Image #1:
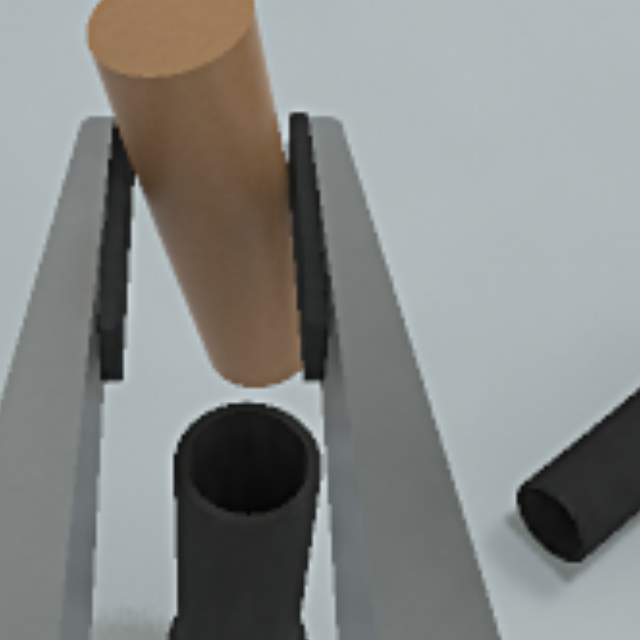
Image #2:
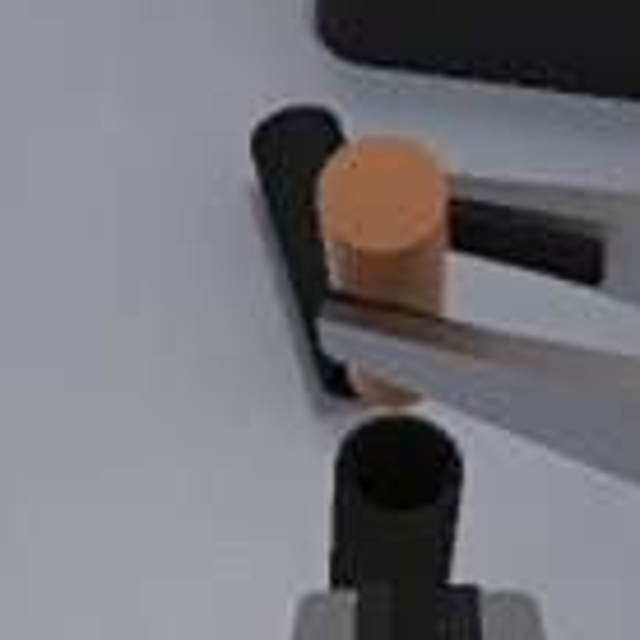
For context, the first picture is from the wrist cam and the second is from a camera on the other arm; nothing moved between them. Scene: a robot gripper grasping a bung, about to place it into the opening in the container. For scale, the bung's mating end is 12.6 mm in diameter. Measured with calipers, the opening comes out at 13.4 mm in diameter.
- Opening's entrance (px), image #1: (248, 461)
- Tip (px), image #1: (261, 341)
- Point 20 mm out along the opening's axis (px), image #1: (253, 356)
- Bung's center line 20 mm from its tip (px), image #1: (223, 209)
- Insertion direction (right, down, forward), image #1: [0.00, 0.73, 0.68]
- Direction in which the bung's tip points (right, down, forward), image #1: [0.20, 0.72, 0.67]
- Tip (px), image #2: (394, 365)
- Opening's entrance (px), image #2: (399, 466)
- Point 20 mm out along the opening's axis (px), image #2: (407, 375)
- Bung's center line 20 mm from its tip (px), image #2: (389, 290)
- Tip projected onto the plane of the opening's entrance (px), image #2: (387, 456)
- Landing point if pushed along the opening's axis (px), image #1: (255, 446)
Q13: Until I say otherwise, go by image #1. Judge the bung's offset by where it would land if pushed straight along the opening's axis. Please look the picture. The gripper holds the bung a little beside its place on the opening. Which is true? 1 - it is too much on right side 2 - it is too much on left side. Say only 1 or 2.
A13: 1
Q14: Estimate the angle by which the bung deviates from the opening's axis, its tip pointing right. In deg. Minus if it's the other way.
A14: 11
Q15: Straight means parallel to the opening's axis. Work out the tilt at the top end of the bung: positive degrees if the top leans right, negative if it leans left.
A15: -11°
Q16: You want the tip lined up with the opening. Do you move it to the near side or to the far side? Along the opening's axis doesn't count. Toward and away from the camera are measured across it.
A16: Near side
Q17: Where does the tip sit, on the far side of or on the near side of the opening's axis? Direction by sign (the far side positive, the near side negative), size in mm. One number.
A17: 2.0
